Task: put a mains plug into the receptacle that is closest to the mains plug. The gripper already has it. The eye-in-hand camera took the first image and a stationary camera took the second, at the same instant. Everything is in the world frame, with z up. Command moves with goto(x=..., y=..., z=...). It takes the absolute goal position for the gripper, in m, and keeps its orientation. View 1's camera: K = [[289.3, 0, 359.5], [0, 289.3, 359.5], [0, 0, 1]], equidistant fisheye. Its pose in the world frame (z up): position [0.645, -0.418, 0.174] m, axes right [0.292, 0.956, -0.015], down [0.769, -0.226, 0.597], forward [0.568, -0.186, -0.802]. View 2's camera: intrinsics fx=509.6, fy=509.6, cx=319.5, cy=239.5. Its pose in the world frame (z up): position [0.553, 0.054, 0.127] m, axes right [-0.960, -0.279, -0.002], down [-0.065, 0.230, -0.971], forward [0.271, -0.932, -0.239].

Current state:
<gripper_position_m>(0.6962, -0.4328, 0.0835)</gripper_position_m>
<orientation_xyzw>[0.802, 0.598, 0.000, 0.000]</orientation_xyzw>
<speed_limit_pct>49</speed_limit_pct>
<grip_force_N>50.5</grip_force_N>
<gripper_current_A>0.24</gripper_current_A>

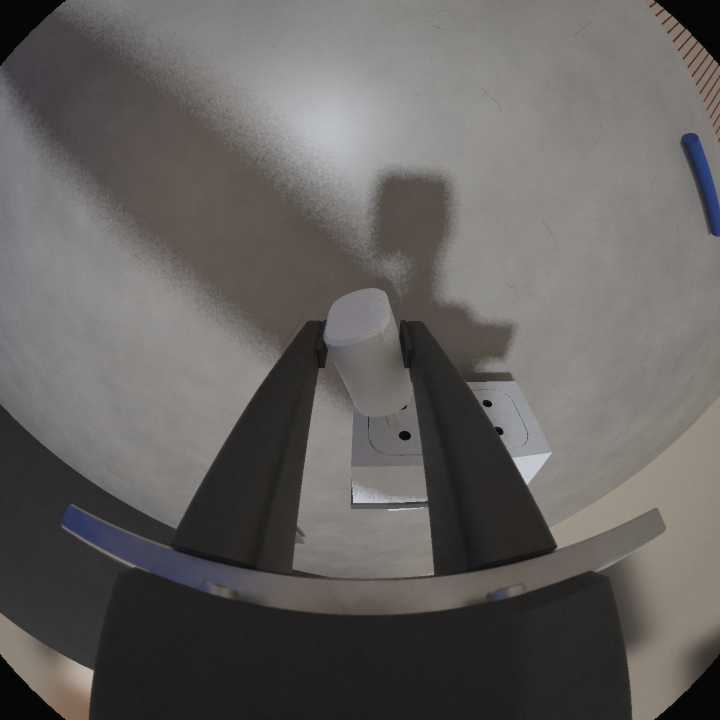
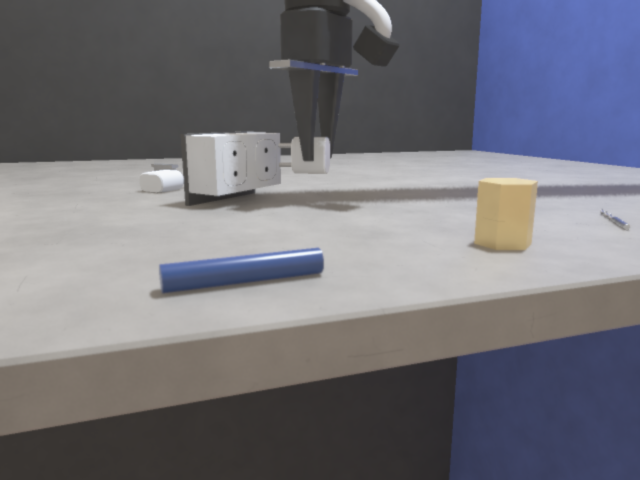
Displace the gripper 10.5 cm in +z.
goto(x=0.6962, y=-0.4328, z=0.1885)
